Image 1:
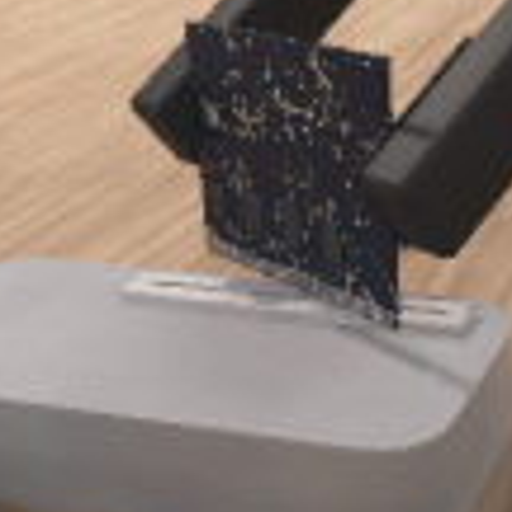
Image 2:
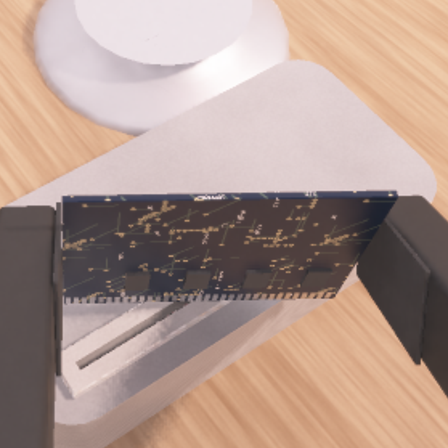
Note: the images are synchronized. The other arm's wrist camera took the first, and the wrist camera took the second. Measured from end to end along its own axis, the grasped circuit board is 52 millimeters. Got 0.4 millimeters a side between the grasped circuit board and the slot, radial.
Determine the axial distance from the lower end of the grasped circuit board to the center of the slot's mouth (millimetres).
1.4 mm
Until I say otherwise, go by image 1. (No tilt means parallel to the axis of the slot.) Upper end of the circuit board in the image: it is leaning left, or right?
right
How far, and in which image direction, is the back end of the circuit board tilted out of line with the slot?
2° to the right
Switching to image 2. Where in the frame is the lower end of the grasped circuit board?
(199, 298)
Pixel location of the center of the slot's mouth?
(193, 295)
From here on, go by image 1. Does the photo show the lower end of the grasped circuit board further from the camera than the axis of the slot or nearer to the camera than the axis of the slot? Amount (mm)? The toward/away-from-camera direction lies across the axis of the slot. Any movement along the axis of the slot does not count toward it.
further, 1.7 mm
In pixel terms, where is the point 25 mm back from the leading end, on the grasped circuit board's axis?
(287, 171)
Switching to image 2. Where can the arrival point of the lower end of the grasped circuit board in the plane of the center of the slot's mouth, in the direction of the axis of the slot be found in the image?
(198, 300)
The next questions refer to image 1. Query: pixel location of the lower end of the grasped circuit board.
(295, 287)
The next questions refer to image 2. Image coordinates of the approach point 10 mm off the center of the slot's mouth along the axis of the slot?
(197, 276)
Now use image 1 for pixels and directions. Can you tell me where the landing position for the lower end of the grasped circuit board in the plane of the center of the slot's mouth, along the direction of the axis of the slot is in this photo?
(296, 293)
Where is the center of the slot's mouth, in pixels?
(293, 296)
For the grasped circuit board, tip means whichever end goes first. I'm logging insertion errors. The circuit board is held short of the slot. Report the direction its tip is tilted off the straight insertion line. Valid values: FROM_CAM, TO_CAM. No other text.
TO_CAM
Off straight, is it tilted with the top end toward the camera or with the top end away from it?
Top away
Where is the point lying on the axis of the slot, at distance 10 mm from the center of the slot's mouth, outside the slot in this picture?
(288, 252)
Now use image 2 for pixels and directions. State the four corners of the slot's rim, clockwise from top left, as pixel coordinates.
(77, 360), (293, 229), (299, 235), (82, 369)
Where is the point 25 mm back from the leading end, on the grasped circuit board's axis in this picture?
(212, 254)
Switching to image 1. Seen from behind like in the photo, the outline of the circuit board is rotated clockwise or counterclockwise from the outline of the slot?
clockwise
